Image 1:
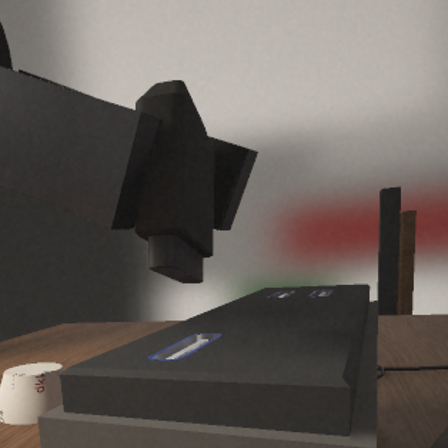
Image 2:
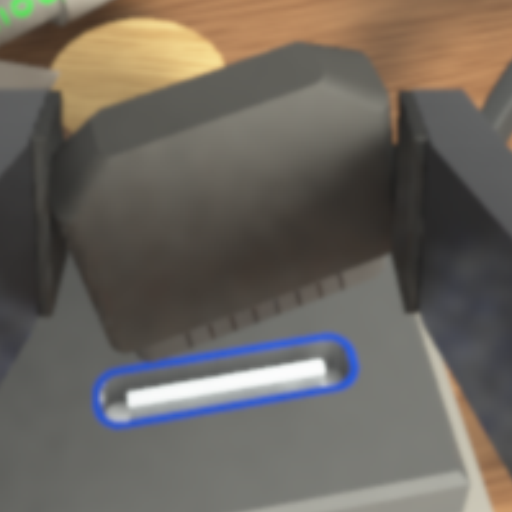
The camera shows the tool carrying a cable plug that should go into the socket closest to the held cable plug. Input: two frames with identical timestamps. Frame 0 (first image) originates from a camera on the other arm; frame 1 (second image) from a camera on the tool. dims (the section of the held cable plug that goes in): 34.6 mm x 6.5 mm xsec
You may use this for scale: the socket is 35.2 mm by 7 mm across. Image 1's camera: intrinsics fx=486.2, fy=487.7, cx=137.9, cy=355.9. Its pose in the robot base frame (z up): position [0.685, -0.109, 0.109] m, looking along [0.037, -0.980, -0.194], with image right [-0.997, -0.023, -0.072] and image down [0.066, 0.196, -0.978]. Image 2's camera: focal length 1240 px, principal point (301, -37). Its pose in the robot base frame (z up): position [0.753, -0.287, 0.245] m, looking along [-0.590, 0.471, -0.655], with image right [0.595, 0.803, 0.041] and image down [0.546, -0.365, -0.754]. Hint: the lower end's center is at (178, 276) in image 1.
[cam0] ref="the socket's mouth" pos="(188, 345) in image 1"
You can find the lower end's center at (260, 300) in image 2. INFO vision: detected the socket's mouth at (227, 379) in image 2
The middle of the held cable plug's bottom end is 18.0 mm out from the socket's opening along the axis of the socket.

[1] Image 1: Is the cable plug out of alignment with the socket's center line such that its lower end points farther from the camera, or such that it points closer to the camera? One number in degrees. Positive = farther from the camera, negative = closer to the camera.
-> -8.7

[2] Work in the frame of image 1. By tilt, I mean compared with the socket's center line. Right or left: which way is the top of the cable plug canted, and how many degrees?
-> Right, 3.7 degrees

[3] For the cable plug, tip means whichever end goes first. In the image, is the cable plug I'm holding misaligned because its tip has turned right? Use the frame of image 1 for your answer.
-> No

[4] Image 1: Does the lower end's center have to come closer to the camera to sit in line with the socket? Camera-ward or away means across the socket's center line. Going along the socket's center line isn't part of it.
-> no

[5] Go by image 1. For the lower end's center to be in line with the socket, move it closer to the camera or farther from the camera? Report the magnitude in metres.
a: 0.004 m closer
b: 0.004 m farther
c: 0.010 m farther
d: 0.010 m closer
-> b

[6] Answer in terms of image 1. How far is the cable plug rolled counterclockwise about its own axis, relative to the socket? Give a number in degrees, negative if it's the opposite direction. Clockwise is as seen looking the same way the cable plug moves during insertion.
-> 7.6

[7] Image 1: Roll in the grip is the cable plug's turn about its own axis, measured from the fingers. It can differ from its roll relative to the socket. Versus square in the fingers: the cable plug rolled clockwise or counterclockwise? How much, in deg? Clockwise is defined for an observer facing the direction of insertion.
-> 17.6° counterclockwise
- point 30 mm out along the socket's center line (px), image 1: (182, 226)
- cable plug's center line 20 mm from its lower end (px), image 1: (179, 193)
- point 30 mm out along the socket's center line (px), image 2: (227, 250)
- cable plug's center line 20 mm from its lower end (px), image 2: (236, 209)
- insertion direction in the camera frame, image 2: [-0.04, 0.75, 0.66]
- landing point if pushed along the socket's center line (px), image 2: (258, 373)
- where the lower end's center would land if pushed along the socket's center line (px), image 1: (182, 348)
